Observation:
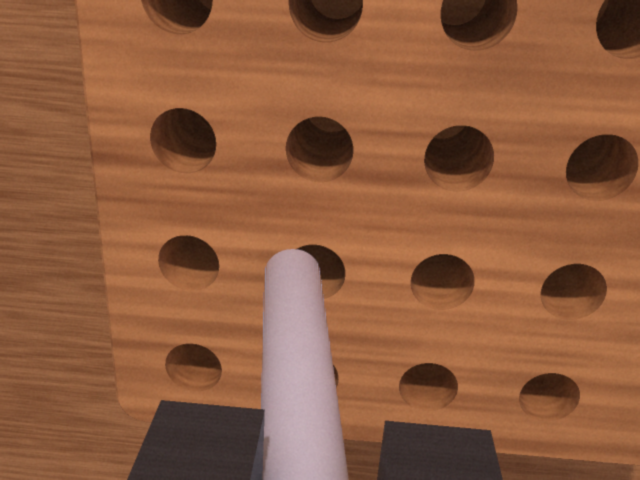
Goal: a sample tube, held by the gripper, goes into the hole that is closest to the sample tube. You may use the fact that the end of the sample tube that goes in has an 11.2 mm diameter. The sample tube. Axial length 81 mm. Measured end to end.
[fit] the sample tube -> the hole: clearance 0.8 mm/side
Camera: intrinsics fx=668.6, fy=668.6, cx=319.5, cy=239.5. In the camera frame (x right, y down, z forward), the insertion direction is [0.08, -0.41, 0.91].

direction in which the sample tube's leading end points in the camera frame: [-0.06, -0.42, 0.90]
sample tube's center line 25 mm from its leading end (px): (296, 341)
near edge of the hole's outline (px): (320, 245)

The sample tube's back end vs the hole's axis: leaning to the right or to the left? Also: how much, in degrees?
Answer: 8° right

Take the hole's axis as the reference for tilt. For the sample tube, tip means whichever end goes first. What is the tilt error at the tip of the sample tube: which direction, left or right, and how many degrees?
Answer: Left, 8°

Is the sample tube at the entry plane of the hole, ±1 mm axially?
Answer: yes
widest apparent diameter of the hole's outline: 63 px
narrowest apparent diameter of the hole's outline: 55 px
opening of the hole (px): (314, 272)
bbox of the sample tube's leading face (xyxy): [267, 249, 316, 293]

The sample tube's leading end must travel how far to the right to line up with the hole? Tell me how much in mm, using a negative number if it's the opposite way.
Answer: +4

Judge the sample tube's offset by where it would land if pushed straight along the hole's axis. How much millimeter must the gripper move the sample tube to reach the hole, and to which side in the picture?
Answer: 4 mm to the right
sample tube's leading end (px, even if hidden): (292, 272)
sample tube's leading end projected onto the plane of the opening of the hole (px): (292, 270)
